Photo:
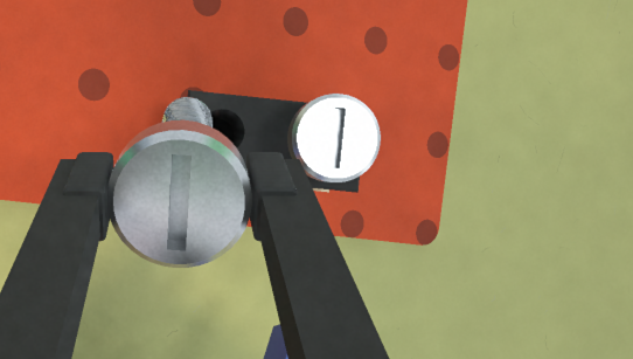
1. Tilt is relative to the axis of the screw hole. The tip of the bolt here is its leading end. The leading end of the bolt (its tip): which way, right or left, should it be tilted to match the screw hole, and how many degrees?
Left, 2°

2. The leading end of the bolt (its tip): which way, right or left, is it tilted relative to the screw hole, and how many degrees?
Right, 2°

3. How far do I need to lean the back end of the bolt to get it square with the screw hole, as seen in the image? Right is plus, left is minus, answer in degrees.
2°

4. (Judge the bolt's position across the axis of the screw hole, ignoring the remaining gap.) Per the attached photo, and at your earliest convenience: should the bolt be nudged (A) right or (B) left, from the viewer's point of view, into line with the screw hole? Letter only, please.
A

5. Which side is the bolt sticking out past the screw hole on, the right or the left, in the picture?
left

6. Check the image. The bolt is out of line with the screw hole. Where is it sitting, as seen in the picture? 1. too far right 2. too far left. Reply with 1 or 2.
2

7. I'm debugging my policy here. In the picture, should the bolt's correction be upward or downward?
Downward

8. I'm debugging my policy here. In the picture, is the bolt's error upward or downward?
Upward

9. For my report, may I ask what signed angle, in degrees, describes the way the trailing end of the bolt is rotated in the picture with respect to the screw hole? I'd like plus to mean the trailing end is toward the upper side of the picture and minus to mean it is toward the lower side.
-16°

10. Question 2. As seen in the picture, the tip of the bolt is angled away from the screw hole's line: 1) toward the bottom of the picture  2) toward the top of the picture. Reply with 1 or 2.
2
